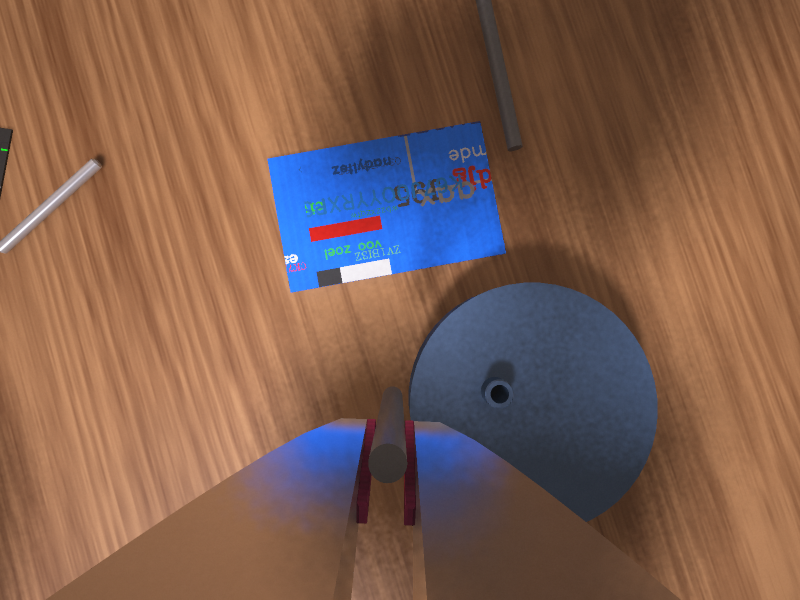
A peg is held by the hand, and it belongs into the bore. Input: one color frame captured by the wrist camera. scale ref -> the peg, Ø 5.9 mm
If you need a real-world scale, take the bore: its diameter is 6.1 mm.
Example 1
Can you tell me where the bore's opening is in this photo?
(499, 394)
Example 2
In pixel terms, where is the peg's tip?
(392, 396)
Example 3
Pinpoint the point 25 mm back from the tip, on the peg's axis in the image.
(391, 410)
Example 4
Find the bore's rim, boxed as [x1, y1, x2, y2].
[490, 384, 508, 403]
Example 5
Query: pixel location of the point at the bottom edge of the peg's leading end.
(392, 406)
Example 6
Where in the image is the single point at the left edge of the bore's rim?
(490, 394)
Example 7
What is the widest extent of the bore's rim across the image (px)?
19
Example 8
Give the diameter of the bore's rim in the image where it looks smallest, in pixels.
18
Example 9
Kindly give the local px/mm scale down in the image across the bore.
3.1
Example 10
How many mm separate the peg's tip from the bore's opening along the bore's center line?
Can't tell exactly from nearly end-on: about 5 to 23 mm. A side view would settle it.
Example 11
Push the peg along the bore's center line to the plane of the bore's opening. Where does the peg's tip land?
(392, 389)
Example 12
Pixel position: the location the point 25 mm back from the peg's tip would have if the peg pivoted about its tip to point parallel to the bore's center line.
(391, 410)
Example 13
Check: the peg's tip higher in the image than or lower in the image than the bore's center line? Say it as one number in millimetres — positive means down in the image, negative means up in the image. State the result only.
-1
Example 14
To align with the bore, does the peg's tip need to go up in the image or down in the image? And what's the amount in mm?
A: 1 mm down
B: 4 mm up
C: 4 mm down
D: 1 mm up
A
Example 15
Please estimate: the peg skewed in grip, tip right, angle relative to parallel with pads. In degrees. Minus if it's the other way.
0
